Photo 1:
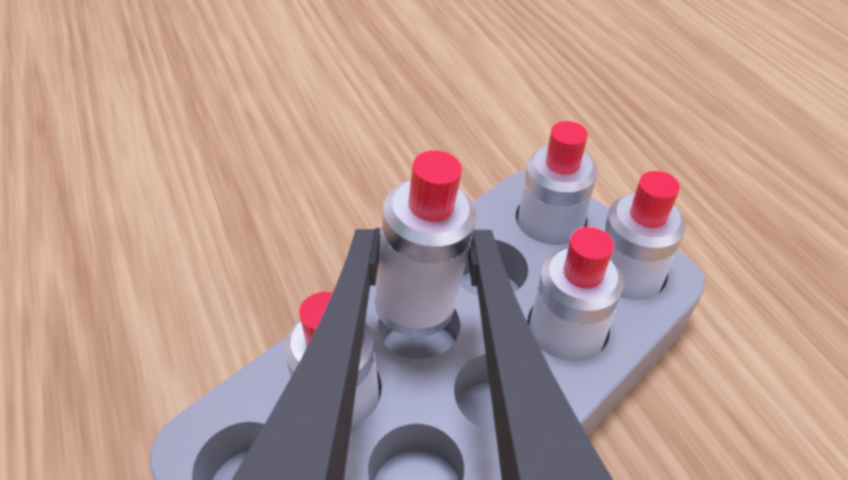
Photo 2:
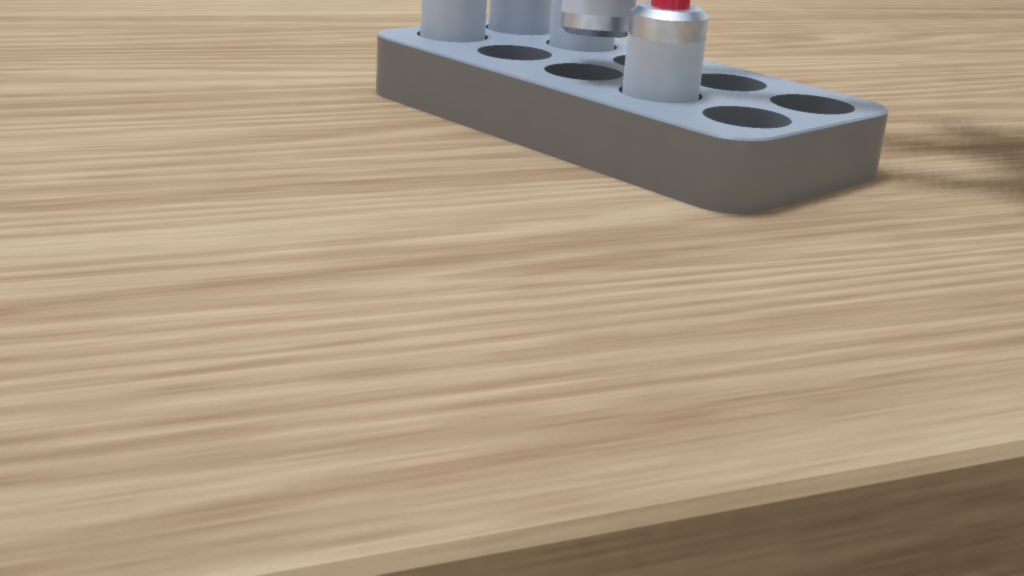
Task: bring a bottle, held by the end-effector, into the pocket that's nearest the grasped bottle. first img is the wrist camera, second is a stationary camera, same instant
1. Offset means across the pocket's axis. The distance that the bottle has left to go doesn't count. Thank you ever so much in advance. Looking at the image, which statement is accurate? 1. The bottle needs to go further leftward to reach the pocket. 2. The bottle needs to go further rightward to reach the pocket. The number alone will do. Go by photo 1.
2
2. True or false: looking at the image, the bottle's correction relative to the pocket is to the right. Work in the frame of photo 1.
True
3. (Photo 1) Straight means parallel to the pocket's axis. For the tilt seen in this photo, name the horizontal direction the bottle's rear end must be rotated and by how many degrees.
Left, 6°
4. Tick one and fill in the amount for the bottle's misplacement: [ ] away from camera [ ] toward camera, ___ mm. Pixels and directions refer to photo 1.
Toward camera, 2.7 mm
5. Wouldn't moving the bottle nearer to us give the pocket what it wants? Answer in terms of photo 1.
No
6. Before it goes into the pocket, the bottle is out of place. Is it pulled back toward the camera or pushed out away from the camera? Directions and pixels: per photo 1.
Pulled back
